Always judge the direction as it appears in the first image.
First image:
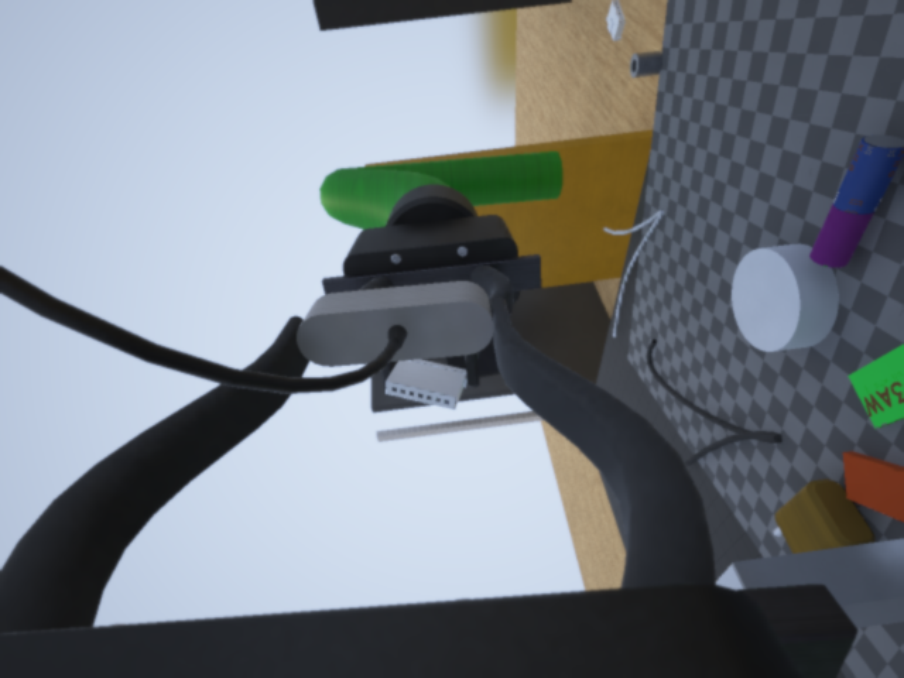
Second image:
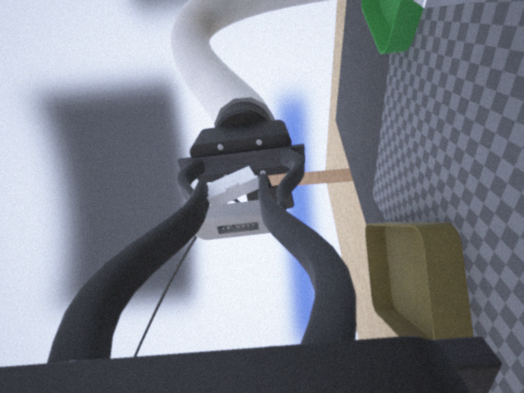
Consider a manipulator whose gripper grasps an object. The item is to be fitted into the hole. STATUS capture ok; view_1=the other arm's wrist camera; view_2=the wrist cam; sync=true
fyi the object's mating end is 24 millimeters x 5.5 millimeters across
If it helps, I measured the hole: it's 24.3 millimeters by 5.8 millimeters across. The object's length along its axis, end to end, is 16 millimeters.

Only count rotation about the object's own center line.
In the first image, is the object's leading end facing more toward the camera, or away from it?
Toward
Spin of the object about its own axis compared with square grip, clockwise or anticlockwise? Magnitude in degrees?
13° clockwise
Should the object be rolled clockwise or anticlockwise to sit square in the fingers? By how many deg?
13° anticlockwise
